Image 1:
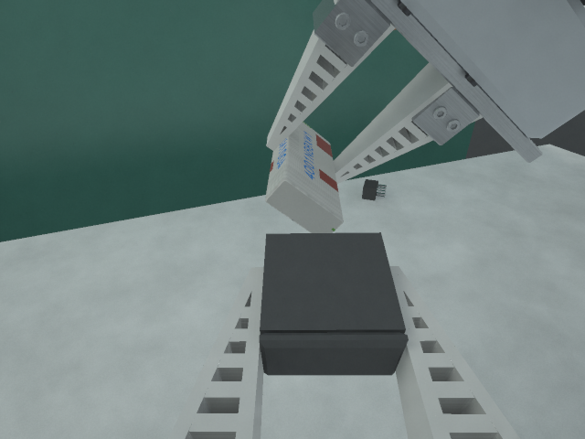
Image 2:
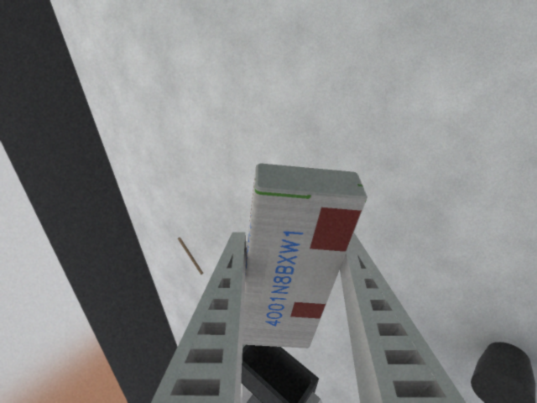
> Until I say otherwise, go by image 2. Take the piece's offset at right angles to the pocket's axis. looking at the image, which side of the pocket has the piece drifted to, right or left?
left
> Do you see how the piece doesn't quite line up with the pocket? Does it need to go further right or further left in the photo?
It needs to go further right.
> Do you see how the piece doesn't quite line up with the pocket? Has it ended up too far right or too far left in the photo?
It's ended up too far left.
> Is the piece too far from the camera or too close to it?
Too far from the camera, by 5.6 mm.
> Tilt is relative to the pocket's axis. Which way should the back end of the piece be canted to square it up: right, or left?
It should be canted left.
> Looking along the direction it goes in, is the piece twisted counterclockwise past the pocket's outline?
Yes.
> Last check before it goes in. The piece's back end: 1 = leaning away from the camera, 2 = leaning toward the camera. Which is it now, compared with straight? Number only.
1
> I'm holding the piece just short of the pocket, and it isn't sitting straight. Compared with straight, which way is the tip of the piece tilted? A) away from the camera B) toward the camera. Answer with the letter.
B
